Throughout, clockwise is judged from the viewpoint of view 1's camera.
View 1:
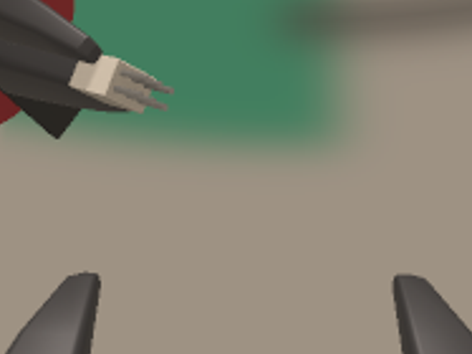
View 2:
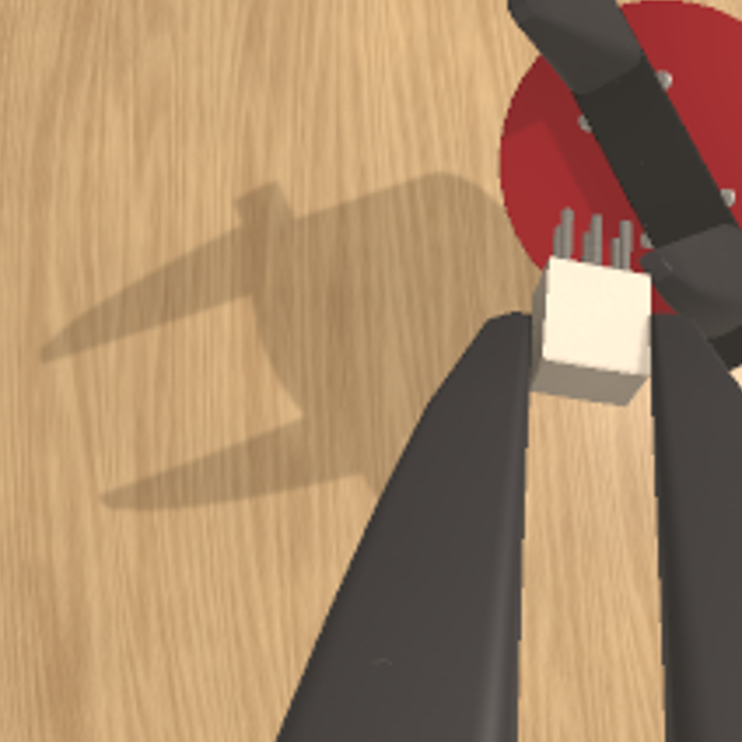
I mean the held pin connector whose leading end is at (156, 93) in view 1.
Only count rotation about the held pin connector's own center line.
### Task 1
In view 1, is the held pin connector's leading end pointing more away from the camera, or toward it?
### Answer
toward

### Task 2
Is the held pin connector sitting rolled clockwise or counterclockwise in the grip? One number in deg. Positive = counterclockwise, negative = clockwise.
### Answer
16
